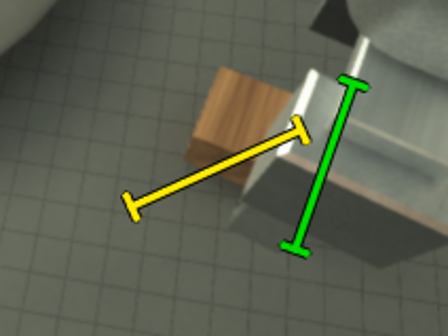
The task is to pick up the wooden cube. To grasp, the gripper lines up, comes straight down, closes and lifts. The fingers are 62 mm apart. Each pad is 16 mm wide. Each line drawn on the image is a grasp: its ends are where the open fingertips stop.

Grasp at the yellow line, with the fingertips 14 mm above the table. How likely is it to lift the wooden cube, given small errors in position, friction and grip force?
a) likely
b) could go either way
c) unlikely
c
